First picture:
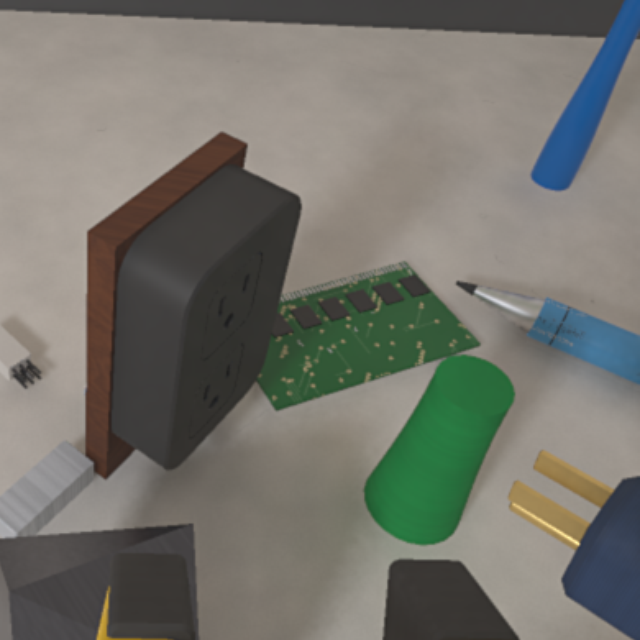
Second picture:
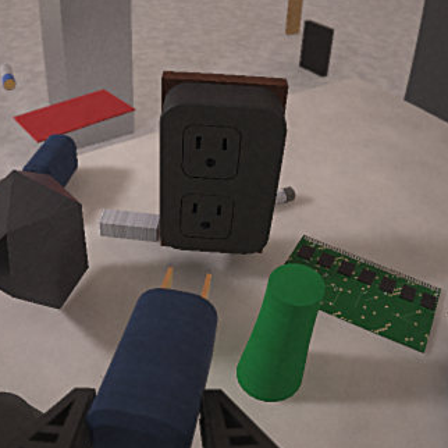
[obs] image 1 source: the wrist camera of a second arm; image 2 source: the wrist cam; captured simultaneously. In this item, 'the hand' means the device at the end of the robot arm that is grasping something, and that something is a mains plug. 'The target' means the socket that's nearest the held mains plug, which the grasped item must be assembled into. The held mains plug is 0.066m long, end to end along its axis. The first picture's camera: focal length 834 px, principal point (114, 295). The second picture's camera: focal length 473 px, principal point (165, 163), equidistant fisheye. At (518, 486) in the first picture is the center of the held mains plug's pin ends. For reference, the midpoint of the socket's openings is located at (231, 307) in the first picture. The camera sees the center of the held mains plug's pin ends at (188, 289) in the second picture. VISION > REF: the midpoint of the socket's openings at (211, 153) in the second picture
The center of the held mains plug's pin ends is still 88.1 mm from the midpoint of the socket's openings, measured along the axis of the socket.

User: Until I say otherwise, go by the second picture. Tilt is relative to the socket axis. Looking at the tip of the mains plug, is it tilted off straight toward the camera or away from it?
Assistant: Away
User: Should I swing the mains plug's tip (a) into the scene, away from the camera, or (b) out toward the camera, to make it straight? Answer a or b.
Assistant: b
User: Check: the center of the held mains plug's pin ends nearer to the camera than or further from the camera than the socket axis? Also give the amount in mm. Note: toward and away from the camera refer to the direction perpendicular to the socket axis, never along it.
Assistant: 0 mm
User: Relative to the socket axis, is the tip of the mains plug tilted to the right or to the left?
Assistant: Right
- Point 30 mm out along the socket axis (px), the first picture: (320, 358)
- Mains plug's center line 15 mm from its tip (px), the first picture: (580, 523)
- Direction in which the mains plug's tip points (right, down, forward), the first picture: [-0.68, -0.44, 0.58]
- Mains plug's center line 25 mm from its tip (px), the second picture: (172, 342)
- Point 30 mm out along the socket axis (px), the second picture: (208, 189)
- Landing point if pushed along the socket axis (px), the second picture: (201, 151)
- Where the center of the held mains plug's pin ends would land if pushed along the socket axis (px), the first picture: (223, 314)
